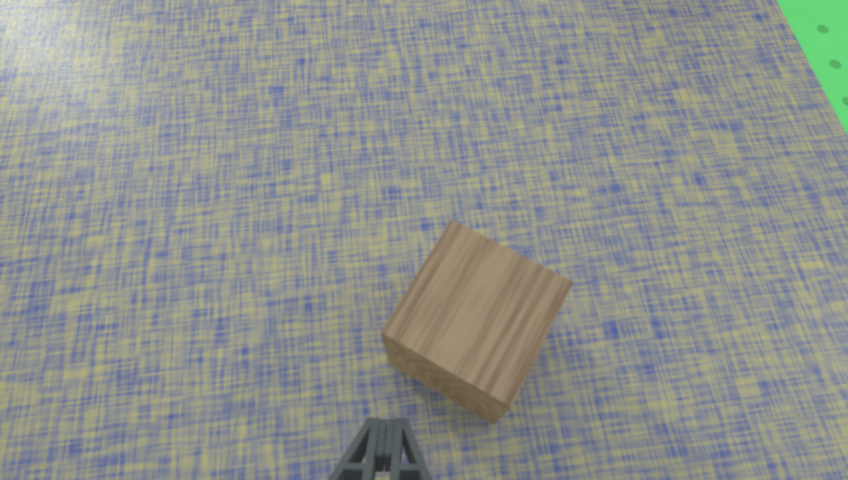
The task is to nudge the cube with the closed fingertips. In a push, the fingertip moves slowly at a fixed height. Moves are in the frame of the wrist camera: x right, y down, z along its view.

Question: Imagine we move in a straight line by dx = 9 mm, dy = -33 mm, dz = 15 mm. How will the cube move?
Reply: It slides, and turns clockwise by about 30° (seen from above).

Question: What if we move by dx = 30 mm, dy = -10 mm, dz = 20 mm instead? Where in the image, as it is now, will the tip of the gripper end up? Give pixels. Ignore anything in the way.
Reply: [488, 373]

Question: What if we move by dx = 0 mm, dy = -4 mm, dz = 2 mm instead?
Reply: [388, 411]

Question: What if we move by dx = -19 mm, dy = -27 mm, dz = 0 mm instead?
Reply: [319, 328]

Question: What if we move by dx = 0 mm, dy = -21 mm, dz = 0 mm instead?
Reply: [387, 351]

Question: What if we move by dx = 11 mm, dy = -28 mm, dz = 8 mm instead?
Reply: [427, 320]

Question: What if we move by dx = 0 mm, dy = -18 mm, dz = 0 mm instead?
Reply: [387, 362]
